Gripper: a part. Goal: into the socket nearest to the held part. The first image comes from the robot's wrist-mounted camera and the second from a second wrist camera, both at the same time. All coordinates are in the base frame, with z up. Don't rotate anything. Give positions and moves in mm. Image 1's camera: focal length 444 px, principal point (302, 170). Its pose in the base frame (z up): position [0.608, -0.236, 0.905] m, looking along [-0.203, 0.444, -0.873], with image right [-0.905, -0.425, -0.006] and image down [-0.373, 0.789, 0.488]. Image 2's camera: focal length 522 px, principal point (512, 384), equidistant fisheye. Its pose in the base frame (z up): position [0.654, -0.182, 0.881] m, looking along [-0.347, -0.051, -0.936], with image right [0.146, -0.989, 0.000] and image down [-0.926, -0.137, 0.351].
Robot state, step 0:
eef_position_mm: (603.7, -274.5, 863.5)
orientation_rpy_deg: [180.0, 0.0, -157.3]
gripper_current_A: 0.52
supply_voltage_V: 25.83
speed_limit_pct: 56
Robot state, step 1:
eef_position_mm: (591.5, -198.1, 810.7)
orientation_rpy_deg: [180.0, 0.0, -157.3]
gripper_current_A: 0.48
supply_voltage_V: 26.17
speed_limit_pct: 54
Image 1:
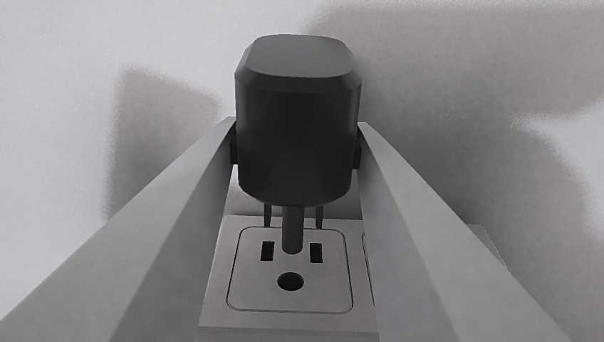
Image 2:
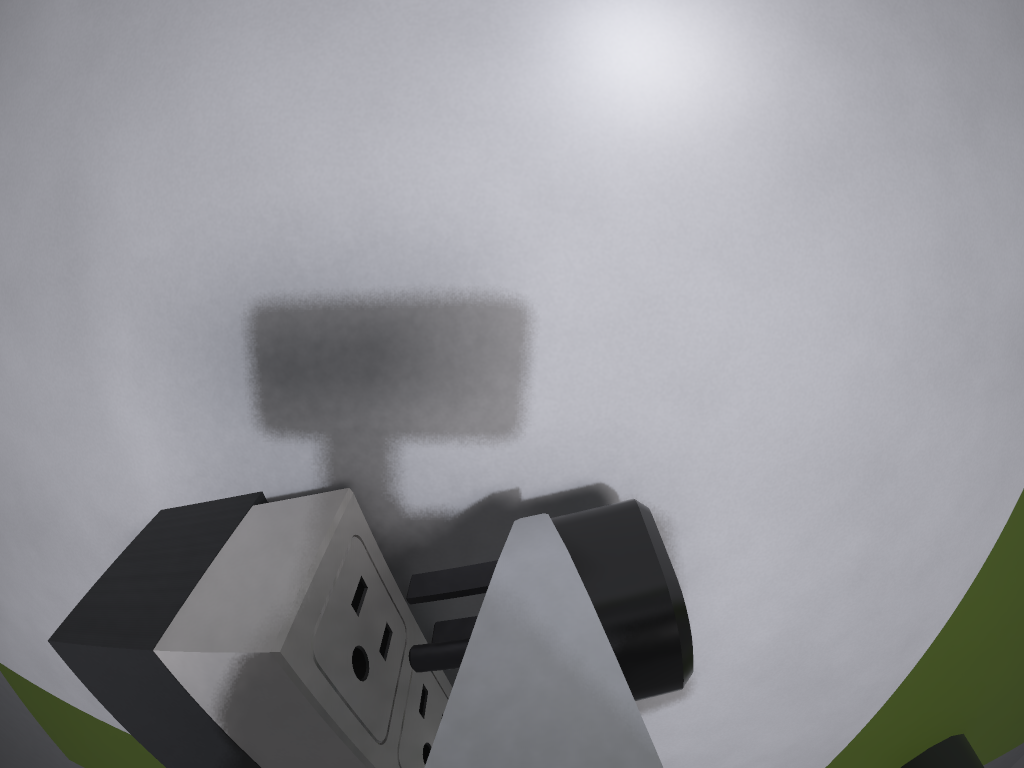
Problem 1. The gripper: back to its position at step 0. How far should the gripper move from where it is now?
(12.2, -76.4, 52.8)

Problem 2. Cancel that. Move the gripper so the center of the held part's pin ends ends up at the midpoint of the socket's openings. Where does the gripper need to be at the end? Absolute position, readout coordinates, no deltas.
(587.7, -189.1, 810.7)
